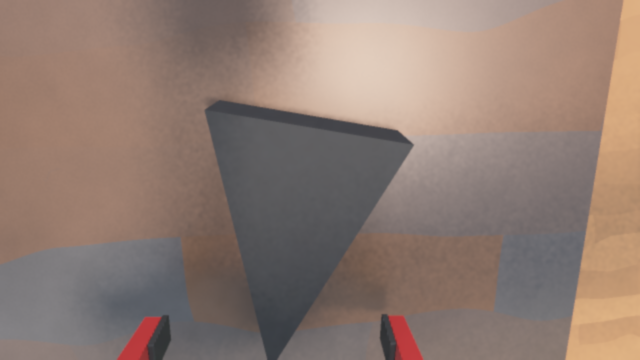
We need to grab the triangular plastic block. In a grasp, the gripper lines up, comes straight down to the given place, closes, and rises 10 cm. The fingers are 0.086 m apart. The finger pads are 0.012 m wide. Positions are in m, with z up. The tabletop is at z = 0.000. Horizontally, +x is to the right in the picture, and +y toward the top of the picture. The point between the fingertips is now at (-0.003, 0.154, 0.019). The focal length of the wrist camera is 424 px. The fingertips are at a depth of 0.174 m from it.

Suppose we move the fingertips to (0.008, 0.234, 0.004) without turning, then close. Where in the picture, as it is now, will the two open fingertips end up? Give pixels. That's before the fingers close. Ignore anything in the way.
(190, 125) and (411, 128)

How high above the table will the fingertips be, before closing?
0.004 m

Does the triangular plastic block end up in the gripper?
Yes.
